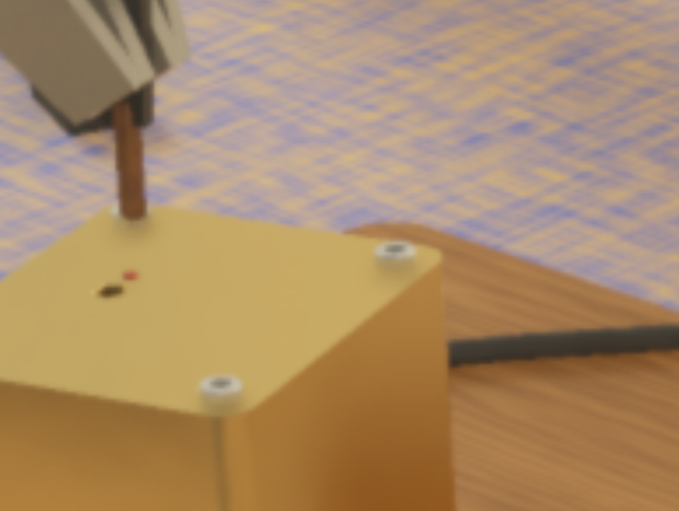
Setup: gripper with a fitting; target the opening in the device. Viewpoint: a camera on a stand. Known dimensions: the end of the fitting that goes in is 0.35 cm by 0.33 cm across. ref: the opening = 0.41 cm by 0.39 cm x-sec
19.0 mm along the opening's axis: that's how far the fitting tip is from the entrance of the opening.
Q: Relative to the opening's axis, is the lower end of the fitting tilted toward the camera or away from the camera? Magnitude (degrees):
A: toward, 1.0°
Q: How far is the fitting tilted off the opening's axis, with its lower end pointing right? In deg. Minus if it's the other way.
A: -0.6
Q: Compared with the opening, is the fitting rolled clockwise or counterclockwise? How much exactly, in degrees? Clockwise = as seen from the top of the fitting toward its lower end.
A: Unclear from this view: somewhere between 15.0° clockwise and 42.0° counterclockwise. A closer look or another angle would help.
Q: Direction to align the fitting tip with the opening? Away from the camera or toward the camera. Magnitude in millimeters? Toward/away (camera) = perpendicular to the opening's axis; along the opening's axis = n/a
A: away, 23 mm
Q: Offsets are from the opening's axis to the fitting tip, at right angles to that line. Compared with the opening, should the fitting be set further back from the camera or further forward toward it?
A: Further back
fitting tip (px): [134, 217]
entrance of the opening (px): [109, 291]
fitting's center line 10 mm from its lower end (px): [129, 139]
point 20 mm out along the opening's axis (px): [99, 143]
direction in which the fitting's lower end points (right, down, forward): [0.04, 0.97, 0.23]
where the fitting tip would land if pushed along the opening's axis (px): [144, 361]
